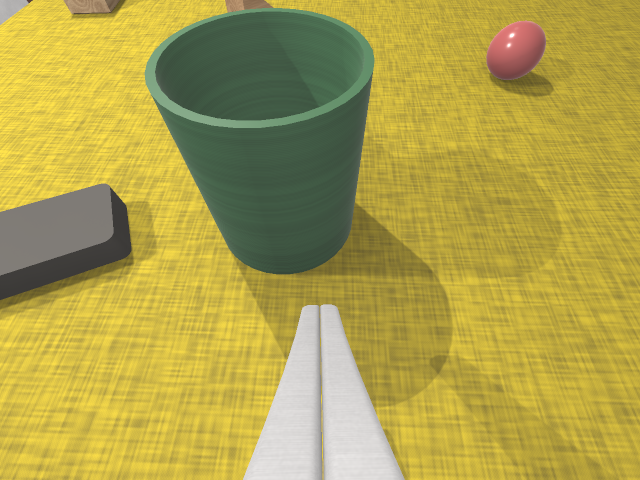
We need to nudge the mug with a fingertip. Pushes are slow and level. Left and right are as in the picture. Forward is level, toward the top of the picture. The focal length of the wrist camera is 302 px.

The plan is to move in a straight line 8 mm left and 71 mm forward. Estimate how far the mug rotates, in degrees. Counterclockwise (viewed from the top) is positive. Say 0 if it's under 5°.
10

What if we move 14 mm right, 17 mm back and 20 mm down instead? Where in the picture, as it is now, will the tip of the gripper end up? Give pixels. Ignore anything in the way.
(357, 370)

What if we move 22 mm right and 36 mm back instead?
(397, 432)

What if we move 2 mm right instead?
(324, 309)

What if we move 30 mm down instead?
(320, 333)

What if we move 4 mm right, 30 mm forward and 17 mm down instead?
(329, 259)

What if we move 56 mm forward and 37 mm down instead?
(320, 234)

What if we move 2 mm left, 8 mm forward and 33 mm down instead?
(315, 317)
